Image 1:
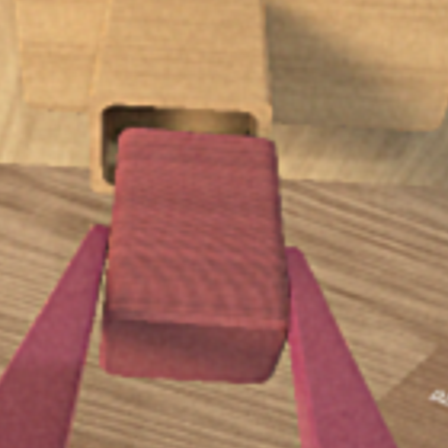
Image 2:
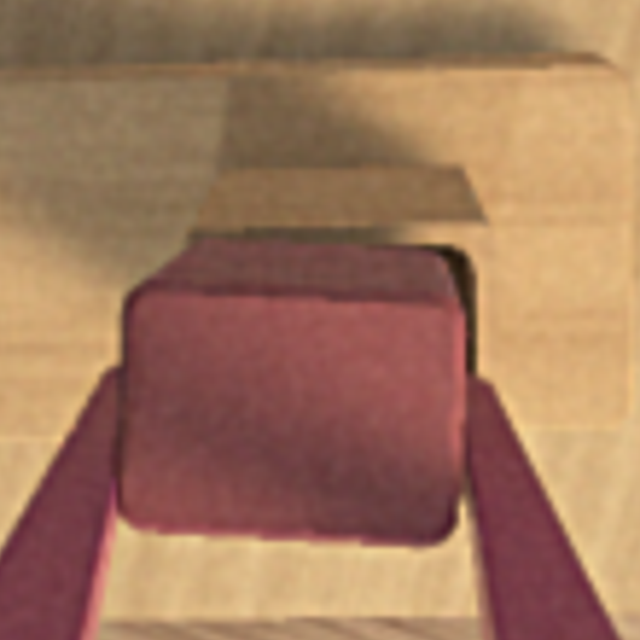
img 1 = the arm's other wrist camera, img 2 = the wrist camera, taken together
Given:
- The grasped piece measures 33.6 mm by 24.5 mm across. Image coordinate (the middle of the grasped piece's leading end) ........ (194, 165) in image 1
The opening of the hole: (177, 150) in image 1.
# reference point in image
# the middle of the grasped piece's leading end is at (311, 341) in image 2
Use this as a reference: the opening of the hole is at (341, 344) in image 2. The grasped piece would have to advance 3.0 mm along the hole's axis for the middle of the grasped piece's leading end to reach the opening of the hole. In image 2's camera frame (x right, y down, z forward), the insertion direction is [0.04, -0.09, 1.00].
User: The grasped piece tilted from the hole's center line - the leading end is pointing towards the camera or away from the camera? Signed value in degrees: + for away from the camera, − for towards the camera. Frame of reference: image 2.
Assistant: 7
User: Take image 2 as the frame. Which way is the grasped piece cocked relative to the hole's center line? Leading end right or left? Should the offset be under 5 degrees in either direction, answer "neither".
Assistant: neither
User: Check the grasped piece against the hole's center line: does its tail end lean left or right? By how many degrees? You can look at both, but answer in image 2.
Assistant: left, 2 degrees
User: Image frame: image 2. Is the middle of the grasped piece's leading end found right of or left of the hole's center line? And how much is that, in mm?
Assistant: left, 4 mm
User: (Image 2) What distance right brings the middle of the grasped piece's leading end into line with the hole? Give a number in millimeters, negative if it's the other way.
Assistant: 4
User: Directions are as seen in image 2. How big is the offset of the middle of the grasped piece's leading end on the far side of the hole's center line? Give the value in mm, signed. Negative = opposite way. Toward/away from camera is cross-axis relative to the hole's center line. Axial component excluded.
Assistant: -1
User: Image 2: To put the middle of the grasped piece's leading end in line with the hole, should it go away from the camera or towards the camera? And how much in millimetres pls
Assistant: away, 1 mm
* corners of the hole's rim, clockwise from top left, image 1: (99, 103), (260, 112), (249, 194), (102, 185)
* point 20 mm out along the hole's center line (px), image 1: (173, 218)
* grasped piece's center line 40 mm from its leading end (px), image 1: (191, 334)
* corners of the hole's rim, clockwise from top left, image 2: (203, 249), (475, 243), (479, 438), (210, 443)
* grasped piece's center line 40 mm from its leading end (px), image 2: (290, 407)
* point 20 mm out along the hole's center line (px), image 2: (341, 393)
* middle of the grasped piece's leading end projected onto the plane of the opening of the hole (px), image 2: (311, 335)
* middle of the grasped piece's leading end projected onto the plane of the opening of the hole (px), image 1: (194, 155)
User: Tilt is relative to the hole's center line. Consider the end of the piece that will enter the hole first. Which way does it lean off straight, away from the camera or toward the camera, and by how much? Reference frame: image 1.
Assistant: Toward the camera, 7°
